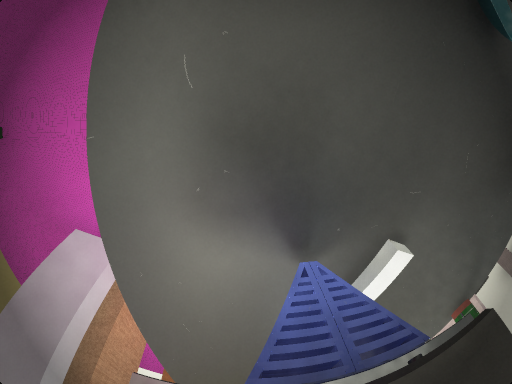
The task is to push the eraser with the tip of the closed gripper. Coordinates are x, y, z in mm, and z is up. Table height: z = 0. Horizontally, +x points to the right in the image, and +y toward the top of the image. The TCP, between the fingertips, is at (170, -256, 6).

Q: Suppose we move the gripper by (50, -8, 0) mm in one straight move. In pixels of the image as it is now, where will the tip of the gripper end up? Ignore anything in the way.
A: (378, 267)

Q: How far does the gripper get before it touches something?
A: About 40 mm

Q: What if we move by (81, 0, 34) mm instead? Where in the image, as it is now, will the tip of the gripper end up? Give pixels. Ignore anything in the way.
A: (445, 283)

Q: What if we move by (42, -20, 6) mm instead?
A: (366, 287)

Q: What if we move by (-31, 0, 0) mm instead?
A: (248, 270)

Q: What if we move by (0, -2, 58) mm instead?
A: (337, 373)

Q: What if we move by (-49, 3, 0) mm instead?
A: (212, 266)

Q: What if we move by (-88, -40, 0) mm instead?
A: (166, 305)
